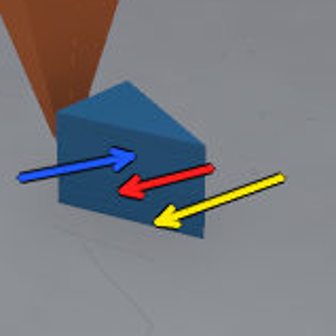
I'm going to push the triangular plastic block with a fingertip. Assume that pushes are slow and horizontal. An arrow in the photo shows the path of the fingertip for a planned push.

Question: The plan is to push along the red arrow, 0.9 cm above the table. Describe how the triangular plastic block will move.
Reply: It slides, and turns clockwise by about 50° (seen from above).
